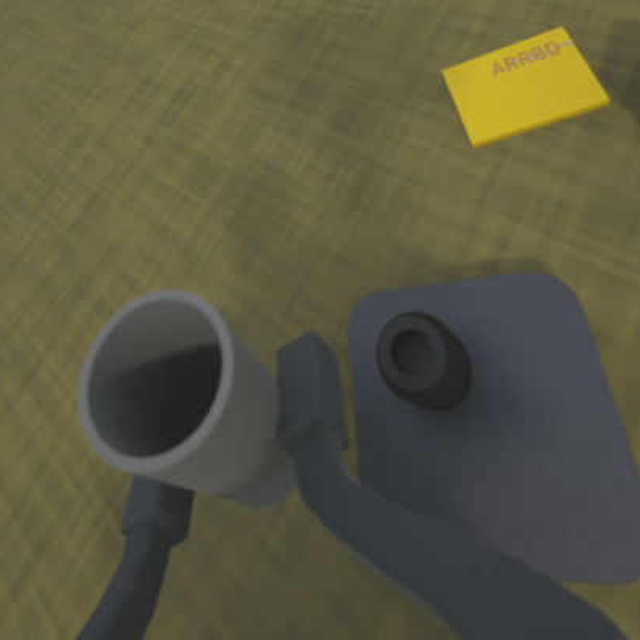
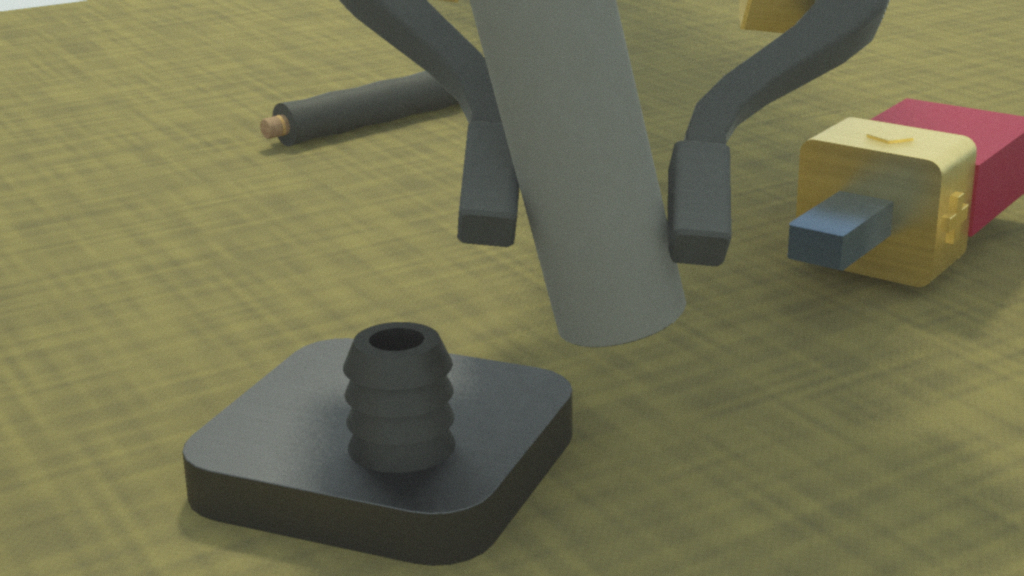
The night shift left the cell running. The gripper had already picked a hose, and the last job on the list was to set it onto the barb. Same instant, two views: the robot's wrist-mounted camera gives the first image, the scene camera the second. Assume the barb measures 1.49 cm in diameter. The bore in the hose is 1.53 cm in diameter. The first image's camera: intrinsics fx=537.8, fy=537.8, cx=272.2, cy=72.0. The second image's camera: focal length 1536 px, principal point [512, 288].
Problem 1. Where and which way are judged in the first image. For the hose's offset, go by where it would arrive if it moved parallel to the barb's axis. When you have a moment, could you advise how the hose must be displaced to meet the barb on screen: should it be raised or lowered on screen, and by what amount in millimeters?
Raised, 20 mm
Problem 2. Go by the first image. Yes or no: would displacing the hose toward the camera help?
Yes
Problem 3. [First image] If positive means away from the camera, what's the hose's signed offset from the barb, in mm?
+23 mm
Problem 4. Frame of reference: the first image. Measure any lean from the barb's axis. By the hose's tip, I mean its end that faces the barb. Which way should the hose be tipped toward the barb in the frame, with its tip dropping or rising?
rising
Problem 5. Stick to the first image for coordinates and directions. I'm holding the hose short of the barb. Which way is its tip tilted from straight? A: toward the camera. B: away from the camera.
B
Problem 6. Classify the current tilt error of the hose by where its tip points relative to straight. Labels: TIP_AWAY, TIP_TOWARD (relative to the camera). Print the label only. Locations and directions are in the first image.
TIP_AWAY
